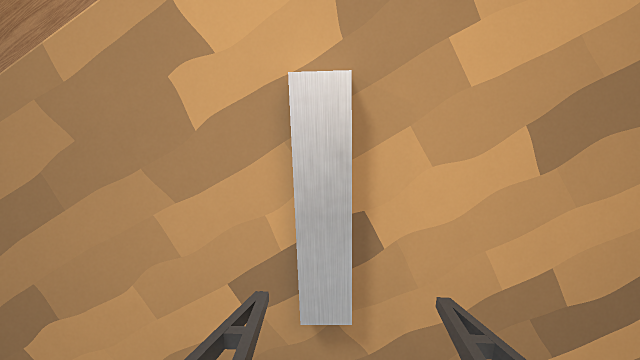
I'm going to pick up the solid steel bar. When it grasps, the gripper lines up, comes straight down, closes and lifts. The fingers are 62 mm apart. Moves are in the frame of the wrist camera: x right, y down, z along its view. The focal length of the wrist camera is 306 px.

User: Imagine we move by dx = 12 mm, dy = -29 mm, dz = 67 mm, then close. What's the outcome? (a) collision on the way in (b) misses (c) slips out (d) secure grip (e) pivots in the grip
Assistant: a
